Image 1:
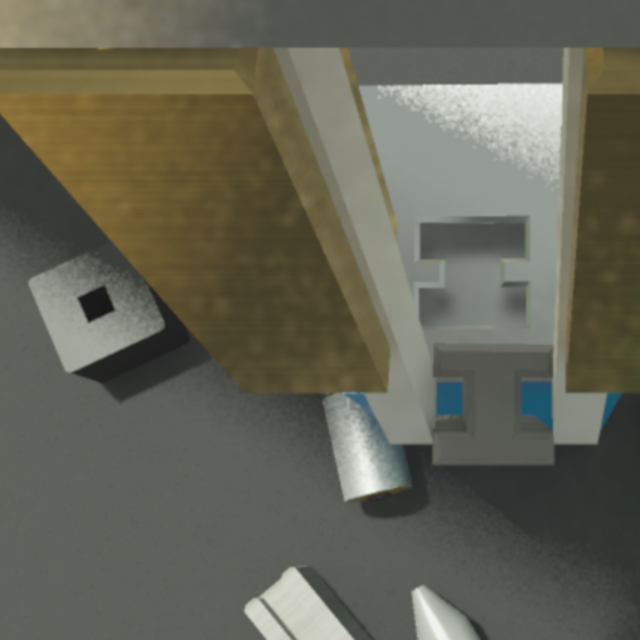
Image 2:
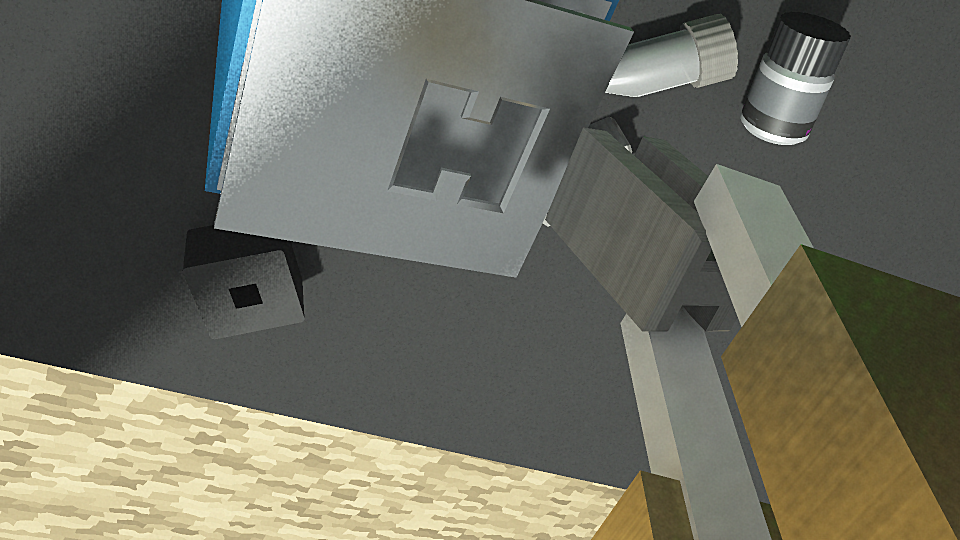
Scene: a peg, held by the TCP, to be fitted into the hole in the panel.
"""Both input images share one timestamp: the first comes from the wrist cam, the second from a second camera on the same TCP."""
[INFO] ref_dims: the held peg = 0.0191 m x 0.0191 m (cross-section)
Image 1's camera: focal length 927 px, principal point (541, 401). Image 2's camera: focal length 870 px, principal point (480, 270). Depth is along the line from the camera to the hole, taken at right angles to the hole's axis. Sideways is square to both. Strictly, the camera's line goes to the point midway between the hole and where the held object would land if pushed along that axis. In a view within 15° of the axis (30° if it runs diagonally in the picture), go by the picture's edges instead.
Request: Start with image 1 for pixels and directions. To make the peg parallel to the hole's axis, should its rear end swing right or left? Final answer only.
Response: left
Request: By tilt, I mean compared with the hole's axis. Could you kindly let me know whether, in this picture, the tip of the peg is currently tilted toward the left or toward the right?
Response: The tip is tilted toward the left.
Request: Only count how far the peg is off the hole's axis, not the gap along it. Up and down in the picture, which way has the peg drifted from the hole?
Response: Down
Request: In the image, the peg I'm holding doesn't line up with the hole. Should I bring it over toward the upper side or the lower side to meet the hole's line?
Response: upper
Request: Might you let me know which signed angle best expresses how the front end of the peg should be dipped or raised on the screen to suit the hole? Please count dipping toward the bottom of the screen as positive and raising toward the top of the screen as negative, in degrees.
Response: +11.7°
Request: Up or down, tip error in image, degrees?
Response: Up 11.7°
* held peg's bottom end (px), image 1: (484, 392)
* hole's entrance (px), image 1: (472, 272)
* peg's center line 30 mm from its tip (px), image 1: (492, 402)
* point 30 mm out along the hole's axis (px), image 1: (459, 222)
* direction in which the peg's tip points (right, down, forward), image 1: [-0.10, -0.06, 0.99]
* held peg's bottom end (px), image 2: (601, 176)
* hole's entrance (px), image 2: (467, 150)
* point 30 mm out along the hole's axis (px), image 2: (501, 252)
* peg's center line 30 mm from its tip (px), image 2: (694, 266)
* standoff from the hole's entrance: 4 mm
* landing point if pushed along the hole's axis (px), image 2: (595, 165)
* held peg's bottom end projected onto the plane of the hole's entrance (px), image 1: (485, 395)
